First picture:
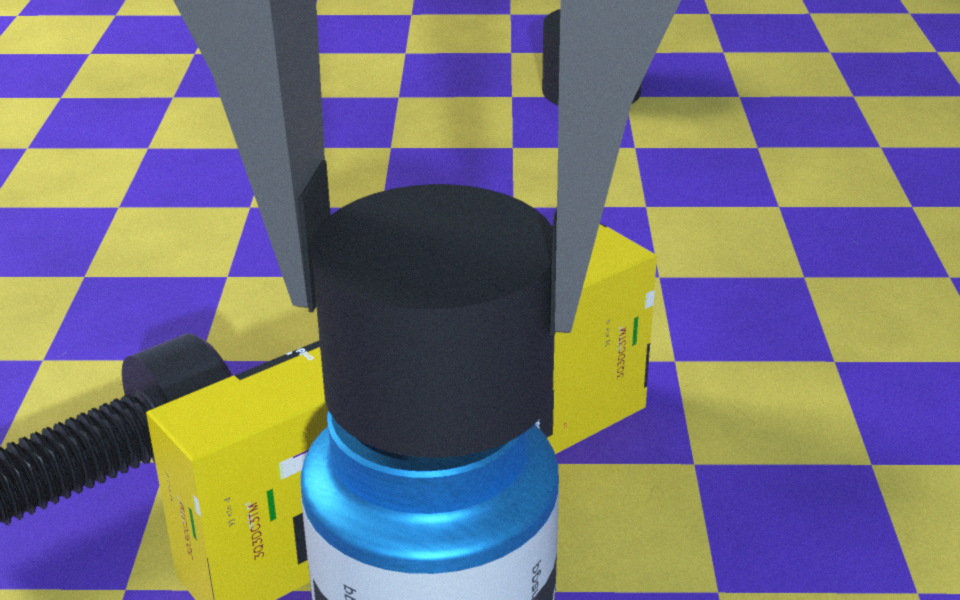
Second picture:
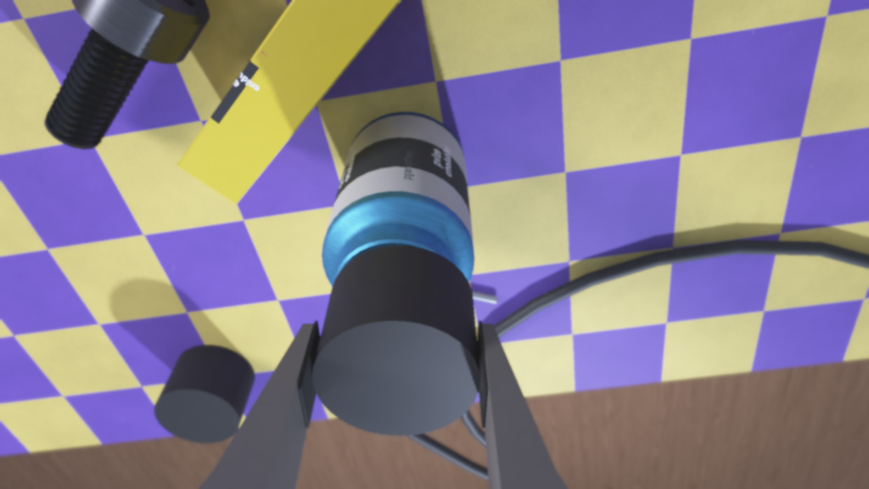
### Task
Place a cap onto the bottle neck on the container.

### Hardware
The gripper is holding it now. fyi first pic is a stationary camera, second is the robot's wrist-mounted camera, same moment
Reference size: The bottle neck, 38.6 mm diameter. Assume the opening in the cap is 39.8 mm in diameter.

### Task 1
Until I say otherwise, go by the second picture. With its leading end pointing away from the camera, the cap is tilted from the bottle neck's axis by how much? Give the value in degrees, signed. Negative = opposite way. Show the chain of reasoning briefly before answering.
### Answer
Leading end at (402, 303)
30 mm back along its center line: (396, 378)
If it were straight, that would be at (396, 378)
The difference has a component of 0.0 px towards the camera
At about 2.62 px/mm, that's 0.0 / 2.62 = 0.0 mm
Its rear end leans asin(0.0 / 30) = 0° that way
So: 0

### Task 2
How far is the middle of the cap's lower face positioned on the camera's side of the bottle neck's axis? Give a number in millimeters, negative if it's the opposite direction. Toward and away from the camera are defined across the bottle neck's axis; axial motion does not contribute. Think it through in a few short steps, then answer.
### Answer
The second picture: leading end at (402, 303), bottle neck at (395, 291)
The first picture: leading end at (438, 385), bottle neck at (427, 408)
Let g be the gap along the axis, d the offset away from the second picture's camera, and s the offset to the right in the second picture
s ≈ 2.3 mm
In the second picture it looks 3.4 mm out along the axis: 0.64 g + 0.77 d - 0.01 s = 3.4
In the first picture it looks 4.4 mm out along the axis: 0.79 g - 0.58 d - 0.2 s = 4.4
Solving: g = 5.8 mm, d = -0.4 mm
So: 0.4

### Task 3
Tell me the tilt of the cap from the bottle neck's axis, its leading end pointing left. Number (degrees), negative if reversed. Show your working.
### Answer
Leading end at (402, 303)
30 mm back along its center line: (396, 378)
If it were straight, that would be at (396, 378)
The difference has a component of 0.0 px right
At about 3.83 px/mm, that's 0.0 / 3.83 = 0.0 mm
Its rear end leans asin(0.0 / 30) = 0° that way
So: 0
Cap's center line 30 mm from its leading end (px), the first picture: (434, 249)
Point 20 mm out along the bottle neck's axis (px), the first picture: (424, 322)
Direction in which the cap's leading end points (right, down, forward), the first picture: [0.01, 0.84, 0.55]
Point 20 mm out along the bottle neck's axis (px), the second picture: (391, 336)
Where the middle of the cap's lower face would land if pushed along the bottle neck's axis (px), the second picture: (403, 291)
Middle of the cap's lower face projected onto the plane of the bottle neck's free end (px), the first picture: (439, 409)
